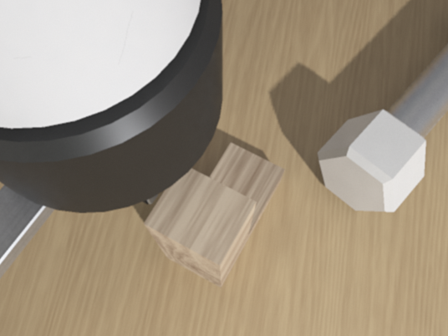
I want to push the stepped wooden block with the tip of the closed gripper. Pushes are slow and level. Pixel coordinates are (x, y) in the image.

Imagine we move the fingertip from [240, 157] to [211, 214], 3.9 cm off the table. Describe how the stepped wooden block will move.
It slides along with almost no turn.
